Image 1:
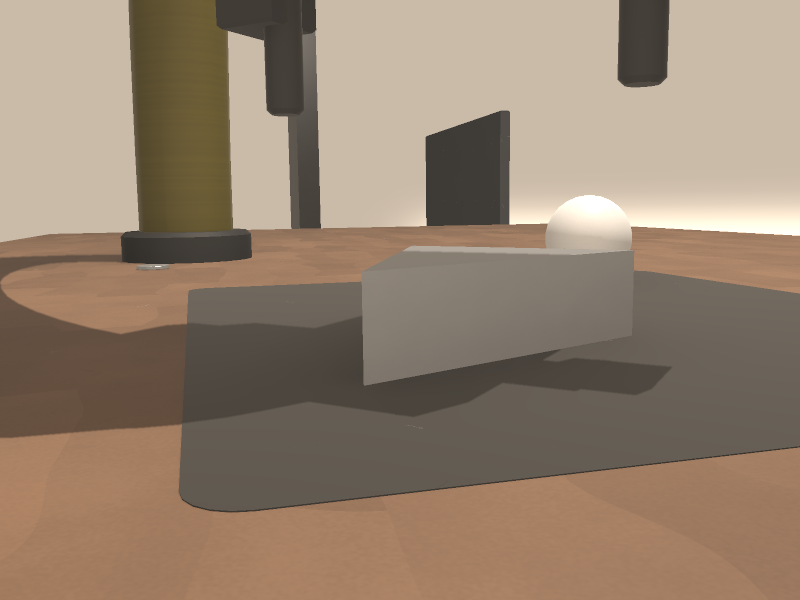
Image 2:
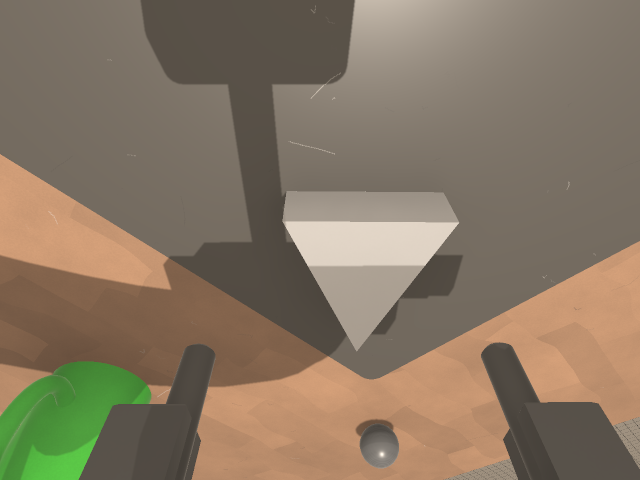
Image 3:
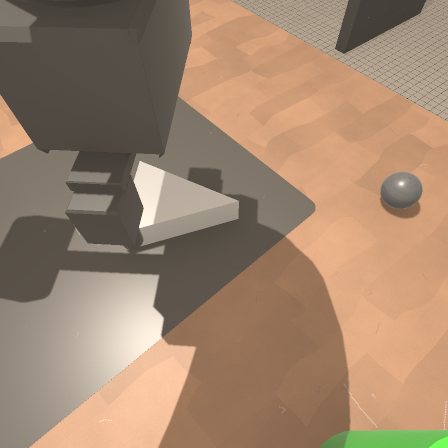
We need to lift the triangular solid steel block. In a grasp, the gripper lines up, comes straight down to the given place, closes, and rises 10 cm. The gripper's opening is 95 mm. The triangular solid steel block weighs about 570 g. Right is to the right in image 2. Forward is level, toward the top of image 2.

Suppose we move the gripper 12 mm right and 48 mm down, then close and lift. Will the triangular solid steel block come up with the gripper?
Yes.
